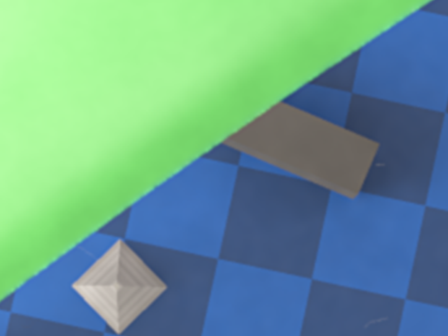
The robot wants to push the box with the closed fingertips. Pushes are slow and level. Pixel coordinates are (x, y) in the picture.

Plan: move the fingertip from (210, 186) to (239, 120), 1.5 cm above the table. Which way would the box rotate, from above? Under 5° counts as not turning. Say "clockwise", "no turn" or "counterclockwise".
clockwise
